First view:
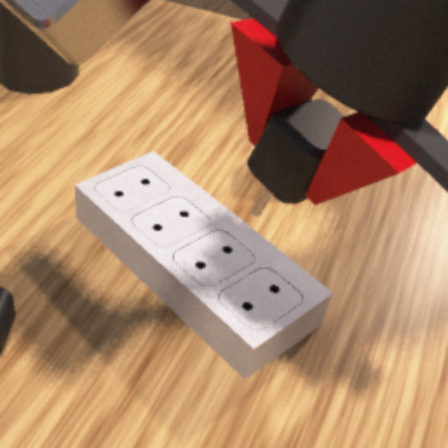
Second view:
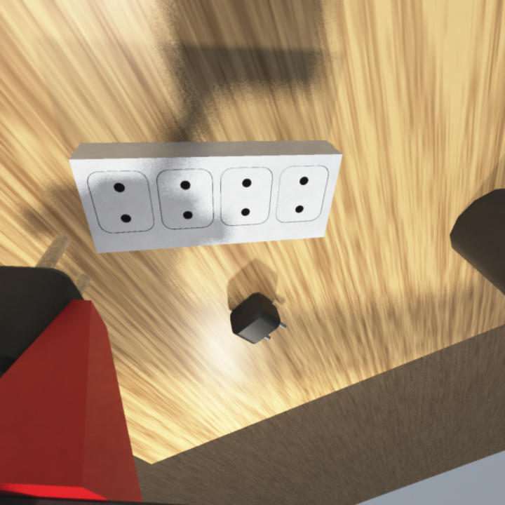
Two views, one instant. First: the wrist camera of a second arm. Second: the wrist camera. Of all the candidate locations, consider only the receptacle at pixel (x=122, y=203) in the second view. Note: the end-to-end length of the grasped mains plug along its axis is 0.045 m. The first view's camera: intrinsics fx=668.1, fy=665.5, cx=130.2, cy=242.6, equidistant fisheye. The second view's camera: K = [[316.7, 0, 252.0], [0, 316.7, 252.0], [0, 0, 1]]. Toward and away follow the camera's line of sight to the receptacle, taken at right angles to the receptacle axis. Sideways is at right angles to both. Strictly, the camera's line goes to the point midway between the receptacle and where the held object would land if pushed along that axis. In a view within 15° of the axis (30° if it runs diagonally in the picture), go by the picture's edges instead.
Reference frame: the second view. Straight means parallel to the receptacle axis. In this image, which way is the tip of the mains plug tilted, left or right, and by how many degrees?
Right, 8.1 degrees
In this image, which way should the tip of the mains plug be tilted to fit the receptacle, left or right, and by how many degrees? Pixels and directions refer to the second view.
Left, 8.1 degrees
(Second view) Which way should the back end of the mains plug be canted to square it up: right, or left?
It should be canted right.
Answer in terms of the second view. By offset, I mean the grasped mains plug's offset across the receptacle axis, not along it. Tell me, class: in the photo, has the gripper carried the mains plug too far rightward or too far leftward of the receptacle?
It has carried it too far leftward.
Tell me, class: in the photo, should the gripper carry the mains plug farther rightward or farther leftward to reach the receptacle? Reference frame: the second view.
It should carry it farther rightward.
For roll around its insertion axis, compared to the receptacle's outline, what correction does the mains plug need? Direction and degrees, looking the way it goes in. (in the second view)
Clockwise 2.6°
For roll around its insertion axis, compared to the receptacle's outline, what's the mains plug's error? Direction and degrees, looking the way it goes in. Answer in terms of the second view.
Counterclockwise 2.6°
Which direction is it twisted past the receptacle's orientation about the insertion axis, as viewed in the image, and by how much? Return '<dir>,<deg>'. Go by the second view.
counterclockwise,2.6
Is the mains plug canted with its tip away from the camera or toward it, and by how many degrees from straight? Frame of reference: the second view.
Tip toward the camera, 13.7°
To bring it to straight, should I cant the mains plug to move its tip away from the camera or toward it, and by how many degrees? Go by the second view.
Tip away from the camera, 13.7°
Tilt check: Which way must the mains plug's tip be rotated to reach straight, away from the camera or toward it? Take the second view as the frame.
The tip must be rotated 13.7° away from the camera.
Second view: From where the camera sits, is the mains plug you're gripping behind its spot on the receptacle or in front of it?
In front
